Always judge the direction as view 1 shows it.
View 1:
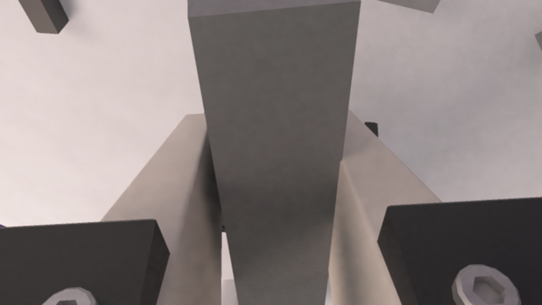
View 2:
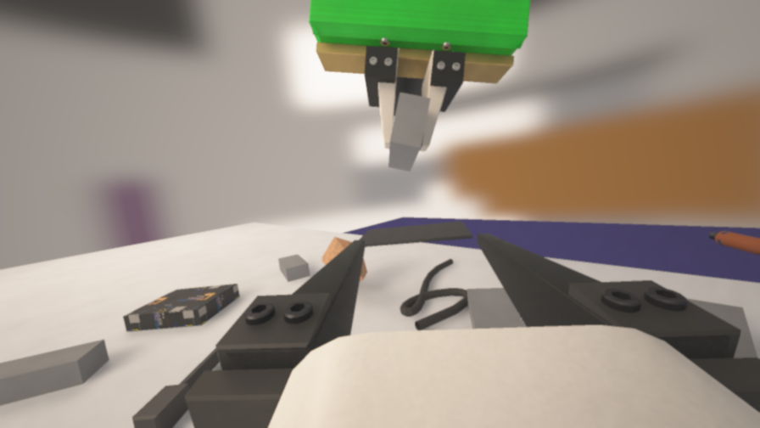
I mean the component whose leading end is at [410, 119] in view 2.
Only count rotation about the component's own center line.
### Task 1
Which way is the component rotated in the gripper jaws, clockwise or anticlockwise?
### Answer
Anticlockwise
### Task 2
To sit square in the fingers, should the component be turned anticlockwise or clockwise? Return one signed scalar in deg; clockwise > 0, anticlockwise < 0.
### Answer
+7
